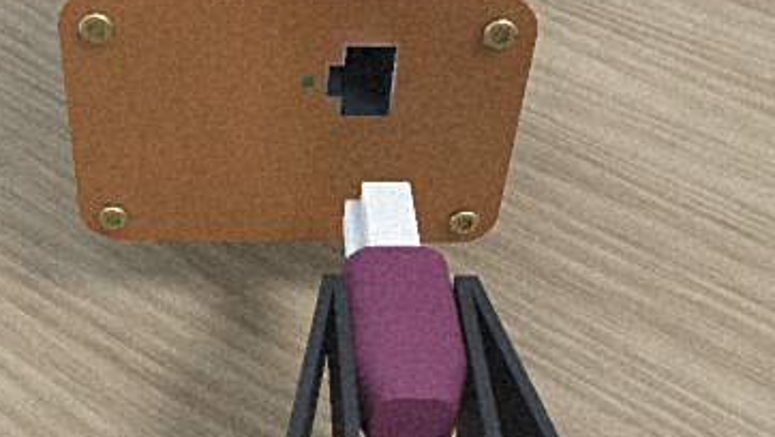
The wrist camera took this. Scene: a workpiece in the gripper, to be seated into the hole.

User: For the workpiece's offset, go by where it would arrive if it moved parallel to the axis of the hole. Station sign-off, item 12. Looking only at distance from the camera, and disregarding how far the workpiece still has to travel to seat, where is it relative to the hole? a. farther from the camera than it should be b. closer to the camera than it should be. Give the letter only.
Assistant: a

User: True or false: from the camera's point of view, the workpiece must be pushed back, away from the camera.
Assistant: False

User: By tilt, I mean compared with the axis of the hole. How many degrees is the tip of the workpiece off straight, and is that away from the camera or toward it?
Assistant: 2°, away from the camera
